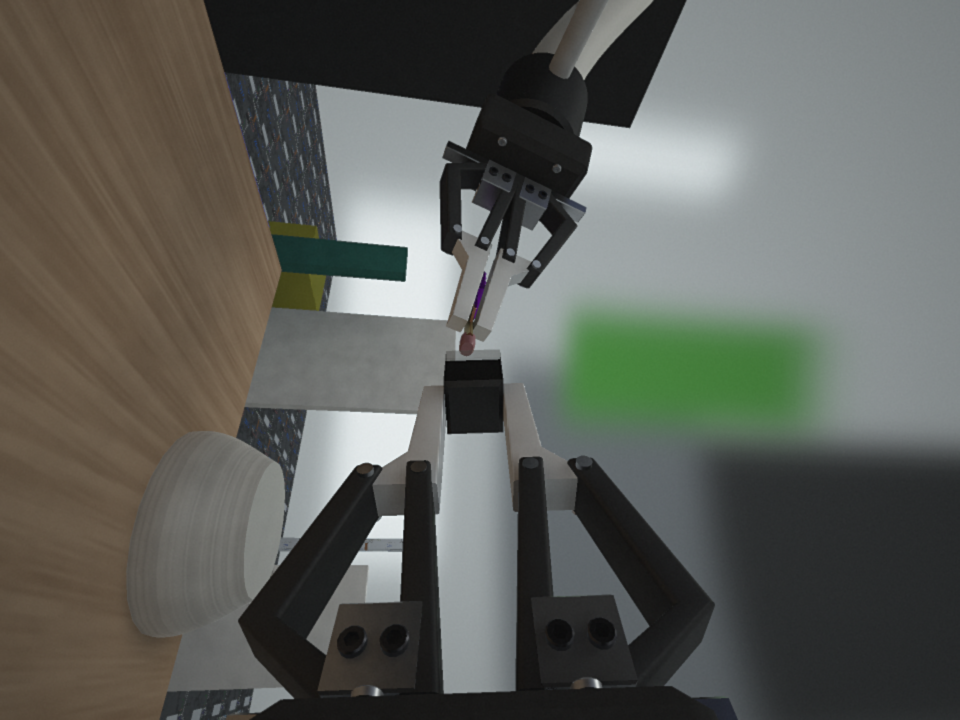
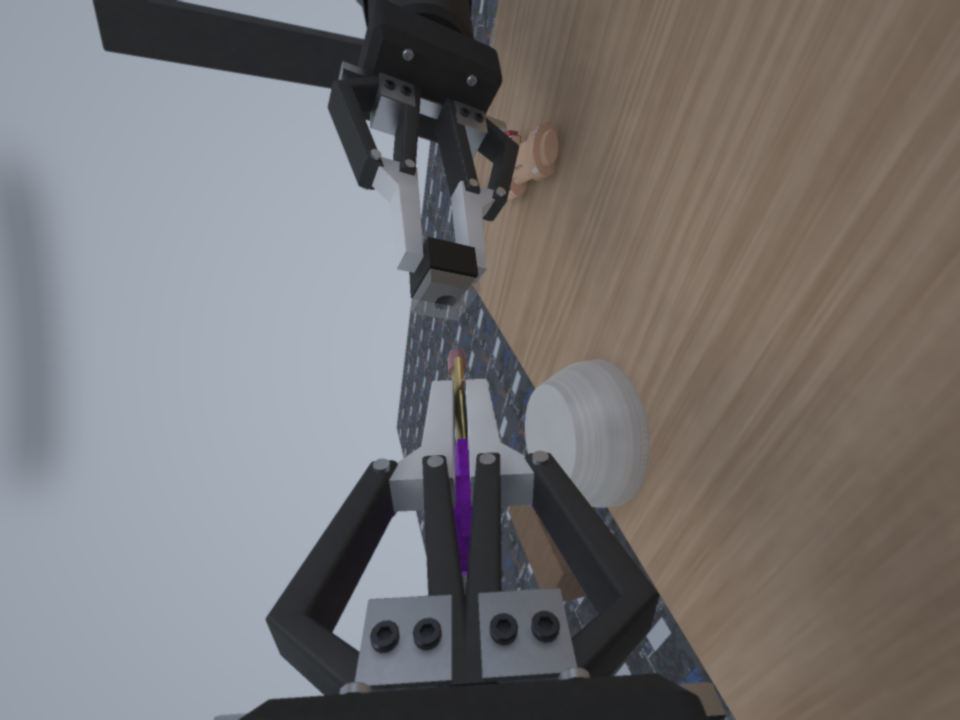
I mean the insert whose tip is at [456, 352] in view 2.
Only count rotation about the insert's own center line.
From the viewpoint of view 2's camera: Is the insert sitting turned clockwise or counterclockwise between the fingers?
Clockwise
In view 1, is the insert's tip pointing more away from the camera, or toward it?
Toward
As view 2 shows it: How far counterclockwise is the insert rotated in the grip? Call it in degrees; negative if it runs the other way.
-8.5
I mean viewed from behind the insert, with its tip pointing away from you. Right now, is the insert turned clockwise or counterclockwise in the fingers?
Clockwise
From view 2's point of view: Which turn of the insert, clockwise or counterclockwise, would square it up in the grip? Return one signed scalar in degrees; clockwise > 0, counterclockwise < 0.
-8.5
